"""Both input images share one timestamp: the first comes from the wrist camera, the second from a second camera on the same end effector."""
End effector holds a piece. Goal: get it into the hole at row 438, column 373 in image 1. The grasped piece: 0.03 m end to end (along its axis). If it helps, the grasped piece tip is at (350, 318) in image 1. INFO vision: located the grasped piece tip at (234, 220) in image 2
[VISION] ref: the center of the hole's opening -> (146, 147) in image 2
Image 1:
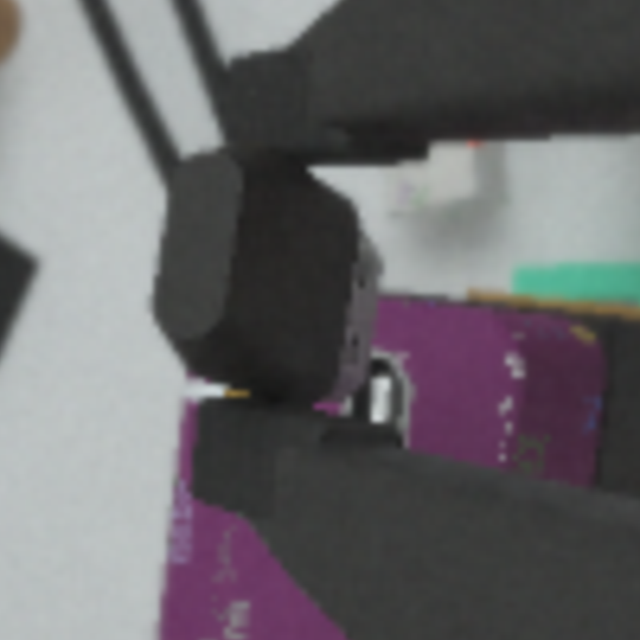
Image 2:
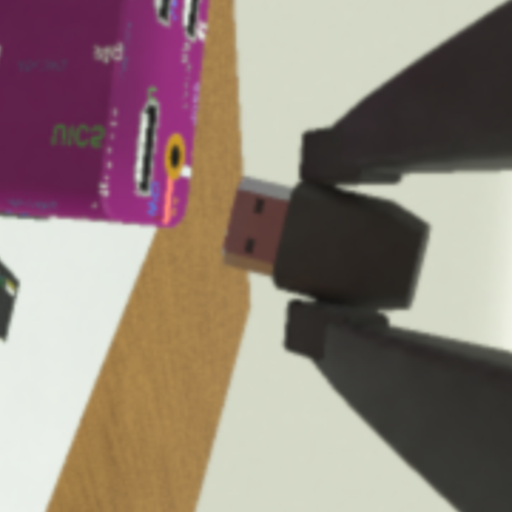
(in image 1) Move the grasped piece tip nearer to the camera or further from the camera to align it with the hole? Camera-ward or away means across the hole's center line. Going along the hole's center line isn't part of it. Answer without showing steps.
further
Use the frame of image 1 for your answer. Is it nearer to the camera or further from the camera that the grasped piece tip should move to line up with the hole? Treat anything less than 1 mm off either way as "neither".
further
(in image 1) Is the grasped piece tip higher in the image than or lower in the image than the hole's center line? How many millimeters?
higher, 10.2 mm
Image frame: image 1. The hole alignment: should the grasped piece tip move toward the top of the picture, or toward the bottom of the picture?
down
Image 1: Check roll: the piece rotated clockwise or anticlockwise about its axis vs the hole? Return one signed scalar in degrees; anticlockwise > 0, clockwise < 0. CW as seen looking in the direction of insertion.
1.4
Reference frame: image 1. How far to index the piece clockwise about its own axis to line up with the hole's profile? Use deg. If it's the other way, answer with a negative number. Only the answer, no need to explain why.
1.4
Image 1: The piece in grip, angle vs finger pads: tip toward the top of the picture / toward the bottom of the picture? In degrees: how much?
down, 8.7°
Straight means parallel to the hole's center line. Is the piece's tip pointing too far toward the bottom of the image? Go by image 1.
Yes
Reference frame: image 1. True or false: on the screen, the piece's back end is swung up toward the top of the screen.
True
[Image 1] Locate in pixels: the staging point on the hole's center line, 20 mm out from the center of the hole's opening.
(284, 446)
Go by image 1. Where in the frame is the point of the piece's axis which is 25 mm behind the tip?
(224, 257)
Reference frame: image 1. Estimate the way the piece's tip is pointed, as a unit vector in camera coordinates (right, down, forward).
[0.41, 0.17, 0.89]
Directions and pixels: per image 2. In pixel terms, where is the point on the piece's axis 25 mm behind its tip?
(389, 259)
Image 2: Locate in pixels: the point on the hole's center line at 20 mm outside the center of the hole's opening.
(260, 153)
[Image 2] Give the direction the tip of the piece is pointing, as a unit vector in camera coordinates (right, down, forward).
[-0.93, -0.24, 0.29]
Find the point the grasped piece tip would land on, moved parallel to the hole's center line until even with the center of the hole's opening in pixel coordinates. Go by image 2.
(129, 211)
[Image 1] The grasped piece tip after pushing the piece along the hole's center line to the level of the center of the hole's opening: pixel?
(426, 322)
